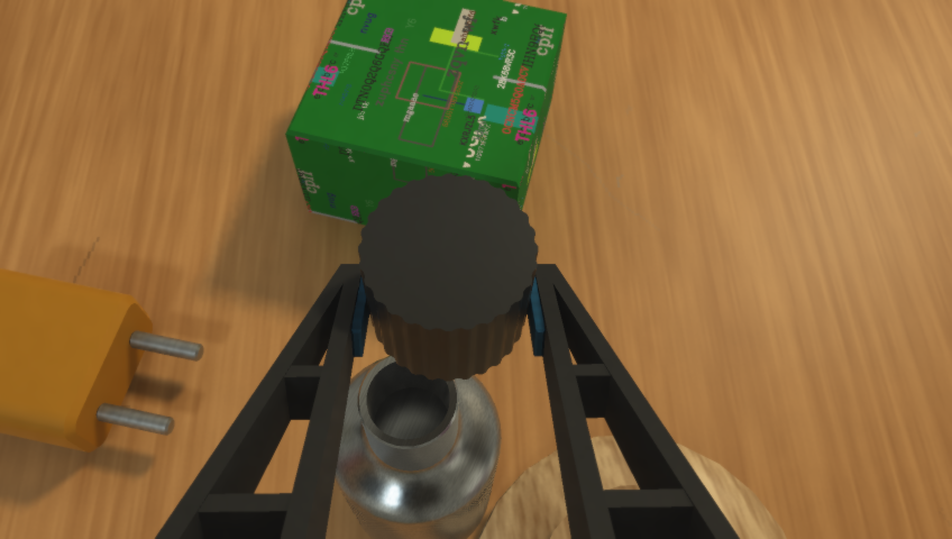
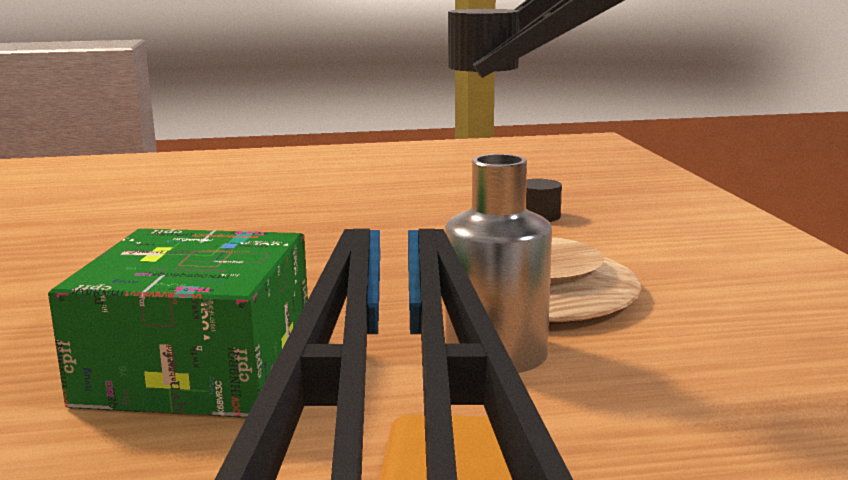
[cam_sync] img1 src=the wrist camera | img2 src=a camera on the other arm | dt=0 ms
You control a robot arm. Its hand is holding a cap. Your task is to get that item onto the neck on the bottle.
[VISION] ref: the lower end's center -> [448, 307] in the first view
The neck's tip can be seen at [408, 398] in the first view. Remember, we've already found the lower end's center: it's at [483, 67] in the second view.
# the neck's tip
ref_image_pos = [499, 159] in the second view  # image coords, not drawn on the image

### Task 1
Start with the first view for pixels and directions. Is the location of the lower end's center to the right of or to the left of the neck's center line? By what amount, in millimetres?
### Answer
Right, 7.1 mm
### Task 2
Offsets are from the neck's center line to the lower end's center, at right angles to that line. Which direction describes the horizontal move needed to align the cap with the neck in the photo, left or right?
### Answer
Left
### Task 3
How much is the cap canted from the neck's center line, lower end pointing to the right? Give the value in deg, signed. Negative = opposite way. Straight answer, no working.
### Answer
0
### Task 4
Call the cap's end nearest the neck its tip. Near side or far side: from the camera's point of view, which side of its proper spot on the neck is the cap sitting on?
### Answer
Far side
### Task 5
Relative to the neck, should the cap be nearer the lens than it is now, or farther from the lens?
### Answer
Nearer
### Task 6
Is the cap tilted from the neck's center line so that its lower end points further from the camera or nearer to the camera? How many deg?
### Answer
0°
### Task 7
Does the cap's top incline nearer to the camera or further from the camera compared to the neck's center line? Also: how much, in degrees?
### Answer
0°
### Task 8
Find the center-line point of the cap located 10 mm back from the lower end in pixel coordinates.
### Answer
[448, 274]
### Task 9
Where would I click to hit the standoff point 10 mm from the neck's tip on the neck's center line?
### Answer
[405, 378]
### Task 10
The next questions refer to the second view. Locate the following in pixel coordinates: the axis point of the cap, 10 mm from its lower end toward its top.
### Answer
[483, 34]
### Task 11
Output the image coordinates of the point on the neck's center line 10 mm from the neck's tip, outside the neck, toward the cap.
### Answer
[500, 127]
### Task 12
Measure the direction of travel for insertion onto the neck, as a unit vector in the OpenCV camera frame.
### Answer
[0.01, 0.95, 0.31]
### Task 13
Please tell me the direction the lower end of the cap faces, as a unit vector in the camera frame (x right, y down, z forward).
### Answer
[0.01, 0.95, 0.31]
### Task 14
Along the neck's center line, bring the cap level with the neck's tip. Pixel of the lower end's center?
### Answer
[482, 155]
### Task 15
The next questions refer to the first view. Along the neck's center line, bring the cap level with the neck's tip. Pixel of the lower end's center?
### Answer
[448, 375]
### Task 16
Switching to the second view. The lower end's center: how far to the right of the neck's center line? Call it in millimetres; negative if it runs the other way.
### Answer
-5.4
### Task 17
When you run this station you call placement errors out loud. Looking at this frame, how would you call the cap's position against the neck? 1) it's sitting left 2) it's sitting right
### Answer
1
